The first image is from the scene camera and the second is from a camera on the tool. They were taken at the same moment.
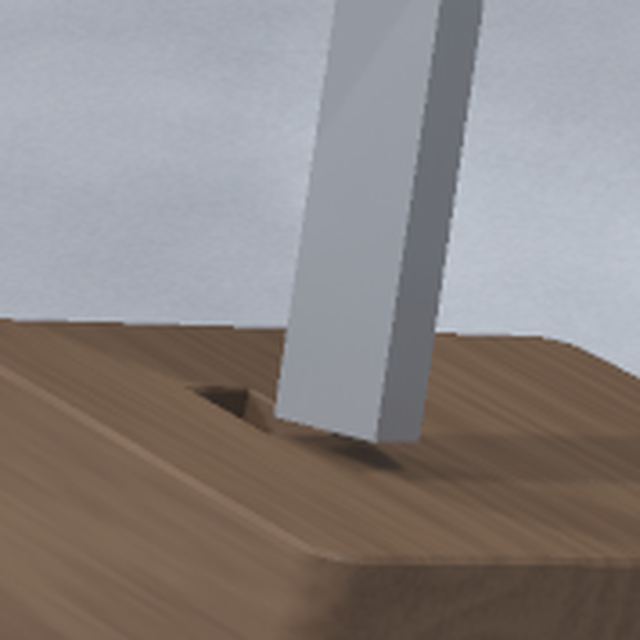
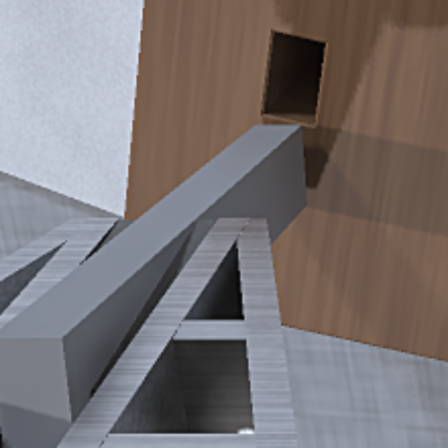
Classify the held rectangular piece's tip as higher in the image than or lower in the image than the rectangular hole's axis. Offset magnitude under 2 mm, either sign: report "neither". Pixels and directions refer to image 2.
lower
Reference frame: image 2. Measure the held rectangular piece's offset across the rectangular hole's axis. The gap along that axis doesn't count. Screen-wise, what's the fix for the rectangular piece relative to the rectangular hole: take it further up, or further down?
Take it further up on the screen.
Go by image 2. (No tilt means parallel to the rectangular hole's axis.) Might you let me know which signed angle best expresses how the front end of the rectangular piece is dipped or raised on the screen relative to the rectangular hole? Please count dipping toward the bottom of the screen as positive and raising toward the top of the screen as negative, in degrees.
+7.6°
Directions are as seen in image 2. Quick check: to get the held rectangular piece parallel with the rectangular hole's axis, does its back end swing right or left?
left
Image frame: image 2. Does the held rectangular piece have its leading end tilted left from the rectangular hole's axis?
yes
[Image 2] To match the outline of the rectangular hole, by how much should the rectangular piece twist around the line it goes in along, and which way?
Clockwise, 13.1°.
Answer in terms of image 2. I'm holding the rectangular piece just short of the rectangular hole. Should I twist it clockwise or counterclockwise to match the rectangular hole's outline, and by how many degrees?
Clockwise, 13.1 degrees.
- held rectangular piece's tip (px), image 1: [346, 428]
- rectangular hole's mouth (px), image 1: [258, 410]
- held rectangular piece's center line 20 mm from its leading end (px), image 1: [384, 171]
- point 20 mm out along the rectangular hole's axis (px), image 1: [316, 164]
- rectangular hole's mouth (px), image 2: [293, 79]
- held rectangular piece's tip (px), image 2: [281, 165]
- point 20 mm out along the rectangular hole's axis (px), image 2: [245, 137]
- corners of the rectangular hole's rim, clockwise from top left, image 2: [273, 31], [325, 43], [314, 126], [263, 114]
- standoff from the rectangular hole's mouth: 2 mm
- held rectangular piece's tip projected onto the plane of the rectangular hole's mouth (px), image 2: [286, 158]
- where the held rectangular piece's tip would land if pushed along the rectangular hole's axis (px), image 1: [340, 455]
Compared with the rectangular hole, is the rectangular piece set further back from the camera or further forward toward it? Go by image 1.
Further forward
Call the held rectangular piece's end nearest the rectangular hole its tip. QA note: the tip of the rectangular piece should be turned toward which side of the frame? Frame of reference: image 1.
Left
